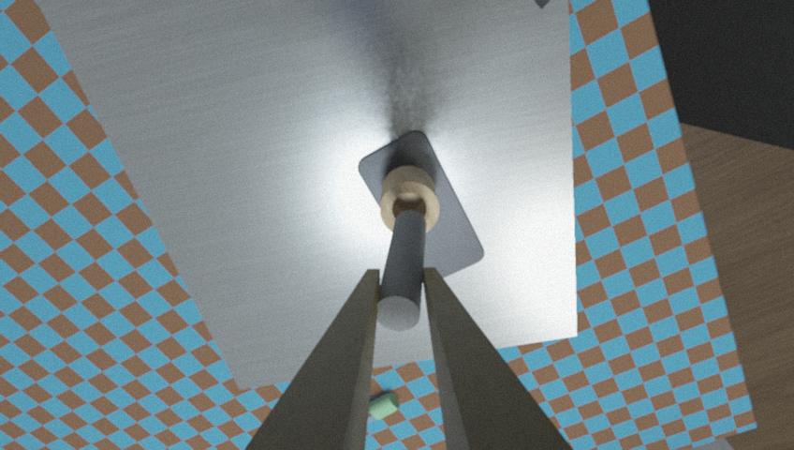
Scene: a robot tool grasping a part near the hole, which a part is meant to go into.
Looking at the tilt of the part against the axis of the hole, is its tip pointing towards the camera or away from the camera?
Towards
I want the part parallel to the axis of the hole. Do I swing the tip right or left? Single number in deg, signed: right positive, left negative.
-6
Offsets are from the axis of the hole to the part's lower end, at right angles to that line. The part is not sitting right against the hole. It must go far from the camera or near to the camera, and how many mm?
Near to the camera, by 1.2 mm.
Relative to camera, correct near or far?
Near
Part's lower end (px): (410,224)
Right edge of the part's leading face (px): (426,224)
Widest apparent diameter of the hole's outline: 35 px
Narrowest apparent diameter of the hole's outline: 32 px
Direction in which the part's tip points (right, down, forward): [0.10, -0.49, 0.87]
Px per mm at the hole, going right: 1.8
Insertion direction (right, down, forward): [0.00, -0.41, 0.91]
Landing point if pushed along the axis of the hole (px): (409,212)
